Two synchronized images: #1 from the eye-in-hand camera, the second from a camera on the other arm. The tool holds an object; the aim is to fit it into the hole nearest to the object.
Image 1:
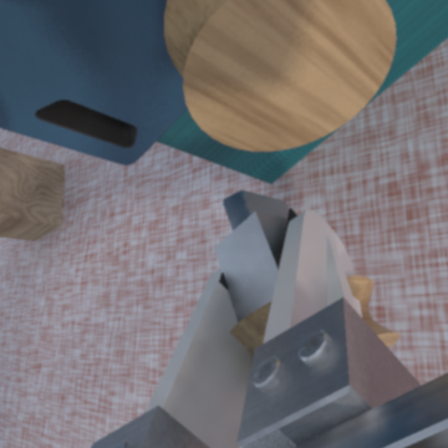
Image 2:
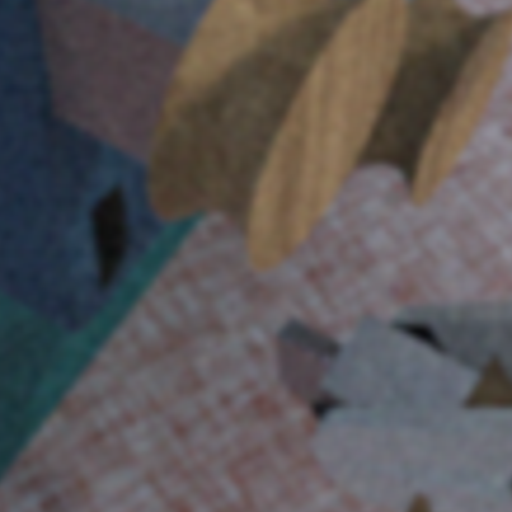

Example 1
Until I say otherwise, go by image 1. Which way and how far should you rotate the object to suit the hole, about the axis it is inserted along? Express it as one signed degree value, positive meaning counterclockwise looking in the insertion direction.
-4°
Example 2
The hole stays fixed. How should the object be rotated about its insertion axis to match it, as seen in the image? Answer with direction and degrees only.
clockwise 4 degrees
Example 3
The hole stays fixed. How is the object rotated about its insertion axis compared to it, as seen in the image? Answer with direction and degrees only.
counterclockwise 4 degrees
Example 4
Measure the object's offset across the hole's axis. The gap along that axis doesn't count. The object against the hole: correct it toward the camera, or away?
toward the camera
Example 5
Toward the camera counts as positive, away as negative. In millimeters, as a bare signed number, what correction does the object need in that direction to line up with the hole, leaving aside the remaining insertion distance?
19
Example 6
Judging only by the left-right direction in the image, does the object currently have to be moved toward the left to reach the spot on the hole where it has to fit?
Yes
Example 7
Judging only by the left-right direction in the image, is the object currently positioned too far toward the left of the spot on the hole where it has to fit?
No
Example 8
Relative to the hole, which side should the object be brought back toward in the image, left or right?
Left
